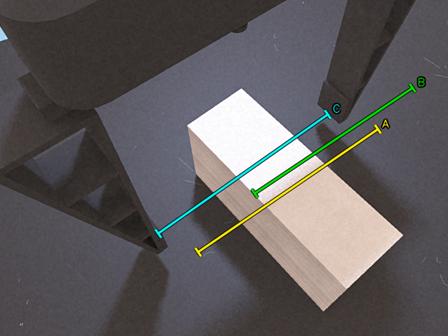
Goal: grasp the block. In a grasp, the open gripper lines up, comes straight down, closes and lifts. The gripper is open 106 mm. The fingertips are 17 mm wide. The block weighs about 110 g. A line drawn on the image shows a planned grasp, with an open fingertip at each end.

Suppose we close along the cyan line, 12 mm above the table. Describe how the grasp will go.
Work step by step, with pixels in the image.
Open fingertips: [158, 233] and [327, 114]
Way in: clear.
The fingers overlap it by 31 mm from their tips.
Width at the pads: 30 mm
Once gripped, the pads press on it head-on.
Weight: about 110 g
Center of mass: [282, 199], 25 mm horizontally from the middle of where it's gripped
The pads can hold that.
Answer: It's held firmly, and lifts cleanly.
